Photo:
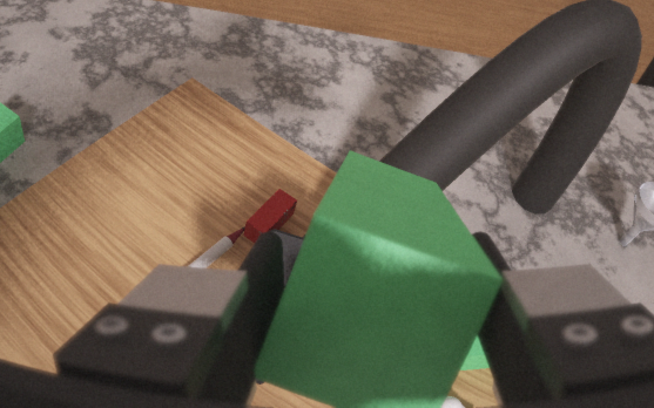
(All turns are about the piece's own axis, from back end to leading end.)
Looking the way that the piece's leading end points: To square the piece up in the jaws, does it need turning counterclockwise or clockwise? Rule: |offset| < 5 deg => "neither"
counterclockwise
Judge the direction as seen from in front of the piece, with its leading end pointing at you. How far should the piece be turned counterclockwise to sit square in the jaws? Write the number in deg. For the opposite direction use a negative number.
-21
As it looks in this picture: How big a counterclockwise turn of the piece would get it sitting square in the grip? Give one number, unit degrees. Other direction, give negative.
21
